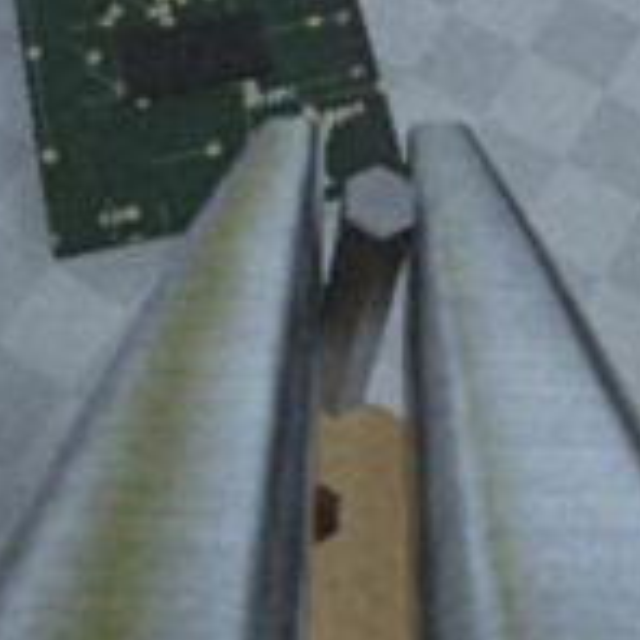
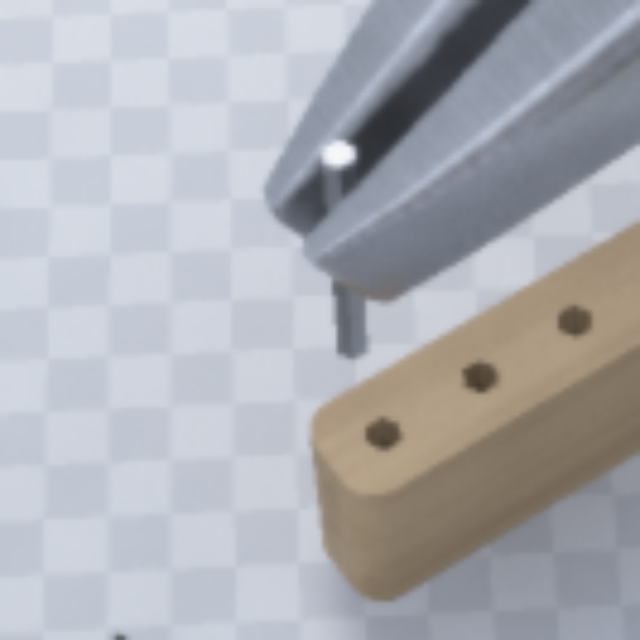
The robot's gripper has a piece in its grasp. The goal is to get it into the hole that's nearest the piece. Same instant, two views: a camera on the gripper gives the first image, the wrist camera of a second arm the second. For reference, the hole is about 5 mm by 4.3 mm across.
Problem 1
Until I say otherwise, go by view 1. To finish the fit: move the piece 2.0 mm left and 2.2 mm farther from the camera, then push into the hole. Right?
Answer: No. That move goes the wrong way. Tilt the piece's tail end 5 deg left and 4 deg farther from the camera, pivoting on its lower end. Shift the piece 2.0 mm left and 2.2 mm closer to the camera. Then guide it straight in.
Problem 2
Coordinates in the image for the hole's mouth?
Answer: (309, 513)
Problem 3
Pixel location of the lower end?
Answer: (335, 388)
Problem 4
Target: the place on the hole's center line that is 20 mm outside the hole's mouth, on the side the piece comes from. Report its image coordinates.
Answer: (304, 409)
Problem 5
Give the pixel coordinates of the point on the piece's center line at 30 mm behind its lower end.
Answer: (379, 207)
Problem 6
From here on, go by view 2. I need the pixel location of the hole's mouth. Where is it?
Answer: (383, 434)
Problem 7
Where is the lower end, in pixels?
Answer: (352, 348)
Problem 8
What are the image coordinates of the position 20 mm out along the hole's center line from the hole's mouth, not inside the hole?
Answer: (376, 337)
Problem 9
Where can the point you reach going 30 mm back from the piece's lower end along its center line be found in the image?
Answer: (339, 161)
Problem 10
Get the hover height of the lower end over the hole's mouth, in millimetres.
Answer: 17.6 mm
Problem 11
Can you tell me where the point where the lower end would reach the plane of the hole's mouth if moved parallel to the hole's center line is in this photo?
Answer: (360, 432)
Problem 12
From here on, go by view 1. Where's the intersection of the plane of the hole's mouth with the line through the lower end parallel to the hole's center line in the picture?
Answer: (336, 480)
